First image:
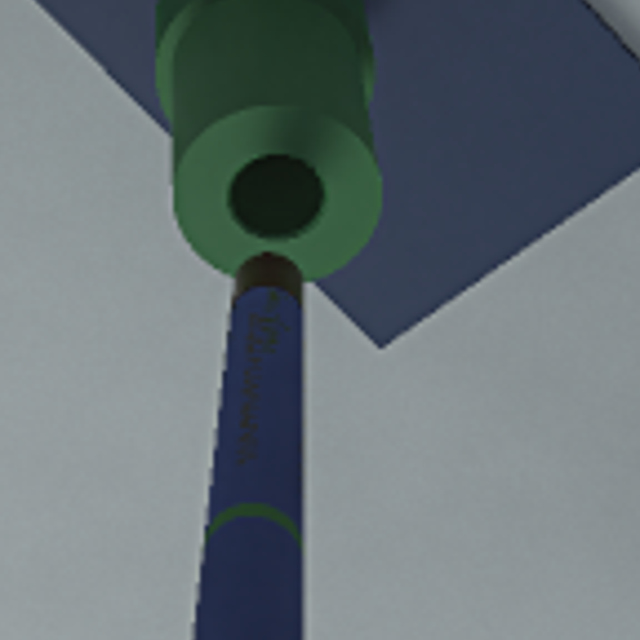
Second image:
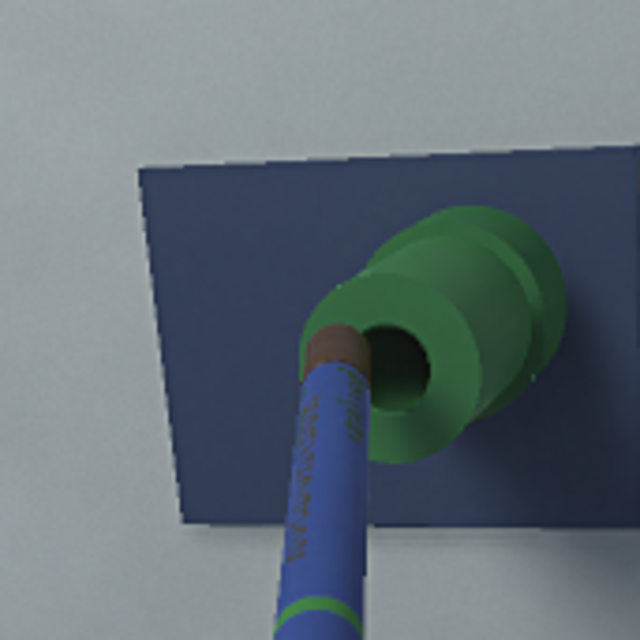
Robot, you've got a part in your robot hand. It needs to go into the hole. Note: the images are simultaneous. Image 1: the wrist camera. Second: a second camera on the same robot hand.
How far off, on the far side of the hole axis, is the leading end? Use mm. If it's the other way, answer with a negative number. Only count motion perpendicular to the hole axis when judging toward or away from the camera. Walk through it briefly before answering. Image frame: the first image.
The first image: leading end at (269, 285), hole at (277, 197)
The second image: leading end at (338, 353), hole at (388, 370)
Let g be the gap along the axis, d the offset away from the first image's camera, and s the offset to the right in the first image
s ≈ -1.8 mm
In the first image it looks 9.6 mm out along the axis: 0.52 g + 0.85 d + 0.01 s = 9.6
In the second image it looks -5.3 mm across the axis (down is positive): -0.94 d + 0.34 s = -5.3
Solving: g = 10.3 mm, d = 5.0 mm
Answer: 5.0

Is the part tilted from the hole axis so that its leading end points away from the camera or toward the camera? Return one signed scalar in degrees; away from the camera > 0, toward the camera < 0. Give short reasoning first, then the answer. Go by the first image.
If it were straight, the part would be seen about 34° from end-on
It's seen about 16° from end-on
Its tail end leans 34 - 16 = 18° toward the camera, so its leading end points away from the camera
Answer: 18

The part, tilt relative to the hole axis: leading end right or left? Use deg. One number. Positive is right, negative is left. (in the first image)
2
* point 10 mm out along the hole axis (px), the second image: (365, 388)
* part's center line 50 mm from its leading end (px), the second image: (326, 524)
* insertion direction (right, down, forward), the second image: [0.27, -0.42, 0.87]
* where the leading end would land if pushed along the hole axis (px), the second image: (363, 336)
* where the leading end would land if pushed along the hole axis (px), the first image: (265, 235)

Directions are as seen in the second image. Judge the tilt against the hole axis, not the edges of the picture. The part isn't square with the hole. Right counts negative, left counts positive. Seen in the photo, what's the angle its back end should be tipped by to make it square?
16°

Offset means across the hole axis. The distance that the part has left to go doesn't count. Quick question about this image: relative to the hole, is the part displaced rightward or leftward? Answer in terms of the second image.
It's displaced leftward.

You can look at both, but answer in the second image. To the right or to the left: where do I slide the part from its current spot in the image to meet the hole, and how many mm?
To the right, 3.3 mm

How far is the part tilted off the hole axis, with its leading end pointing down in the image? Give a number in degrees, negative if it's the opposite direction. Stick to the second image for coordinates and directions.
-7
